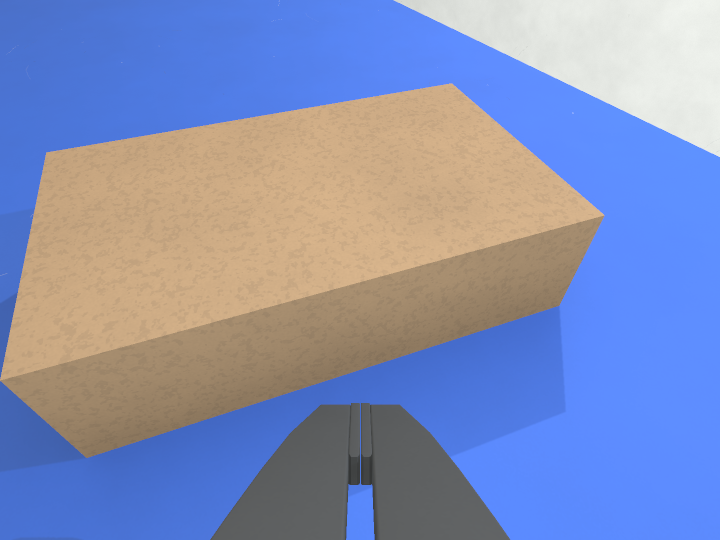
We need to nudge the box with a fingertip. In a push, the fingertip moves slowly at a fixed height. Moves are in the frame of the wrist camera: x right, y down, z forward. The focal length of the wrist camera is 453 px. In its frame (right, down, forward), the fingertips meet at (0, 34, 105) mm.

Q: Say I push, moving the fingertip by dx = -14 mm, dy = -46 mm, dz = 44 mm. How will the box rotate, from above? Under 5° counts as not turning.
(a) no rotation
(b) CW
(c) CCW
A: a
